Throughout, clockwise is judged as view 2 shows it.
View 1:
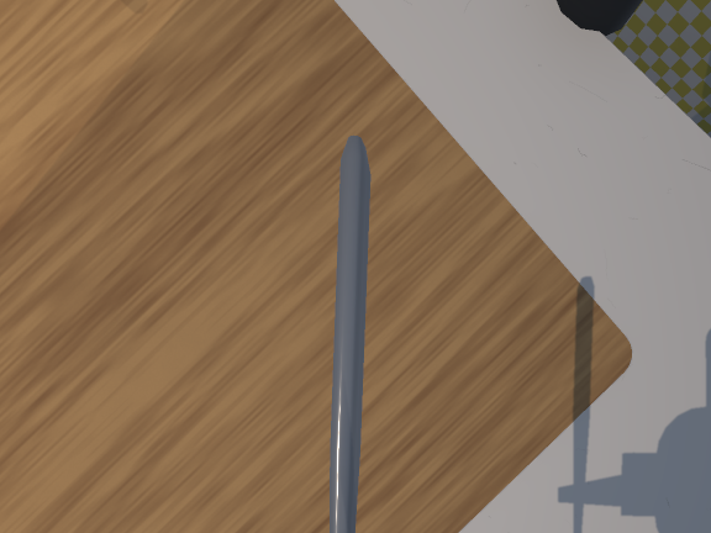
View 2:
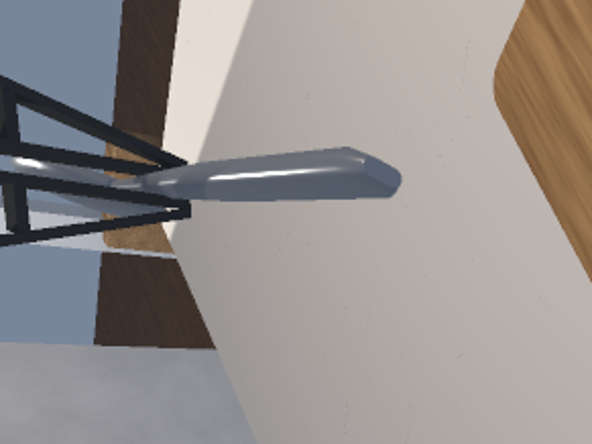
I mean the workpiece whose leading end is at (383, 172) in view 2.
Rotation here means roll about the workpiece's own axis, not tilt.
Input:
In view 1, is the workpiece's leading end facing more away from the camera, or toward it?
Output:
away
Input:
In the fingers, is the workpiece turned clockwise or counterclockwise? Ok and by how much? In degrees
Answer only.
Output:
clockwise, 17°
